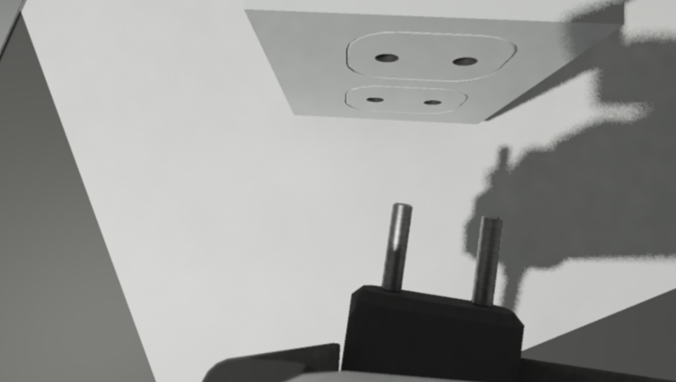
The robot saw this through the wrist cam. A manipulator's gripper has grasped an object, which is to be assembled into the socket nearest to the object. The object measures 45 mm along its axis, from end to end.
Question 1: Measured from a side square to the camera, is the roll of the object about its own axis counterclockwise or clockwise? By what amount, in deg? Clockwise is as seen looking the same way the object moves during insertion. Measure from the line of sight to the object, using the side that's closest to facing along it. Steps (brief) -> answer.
Across its tip, its midline runs from [393, 202] to [502, 218]
Square to the camera, that would run from [393, 202] to [505, 217]
So it's rolled about 12° clockwise
=> 12° clockwise
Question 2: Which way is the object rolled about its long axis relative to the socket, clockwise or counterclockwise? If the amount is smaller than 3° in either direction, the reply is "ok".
ok
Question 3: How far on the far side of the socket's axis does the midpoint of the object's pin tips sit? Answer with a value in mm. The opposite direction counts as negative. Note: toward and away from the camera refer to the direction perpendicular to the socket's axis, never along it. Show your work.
Tip at [447, 210], socket at [425, 59]
Gap along the axis ≈ 36.8 mm
Pushed straight in, it lands at [454, 42]
Its miss has a component of 16.3 px closer to the camera
Scale that way ≈ 1.63 px/mm
Offset = 16.3 / 1.63 = 10.0 mm
=> -10.0
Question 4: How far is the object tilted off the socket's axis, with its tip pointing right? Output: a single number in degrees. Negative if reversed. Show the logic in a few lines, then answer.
Tip at [447, 210]
30 mm back along its center line: [428, 352]
If it were straight, that would be at [441, 353]
The difference has a component of 12.9 px left
At about 4.98 px/mm, that's 12.9 / 4.98 = 2.6 mm
Its back end leans asin(2.6 / 30) = 5° that way, so its tip points right
=> 5
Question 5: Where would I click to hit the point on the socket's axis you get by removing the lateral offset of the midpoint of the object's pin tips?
[418, 209]
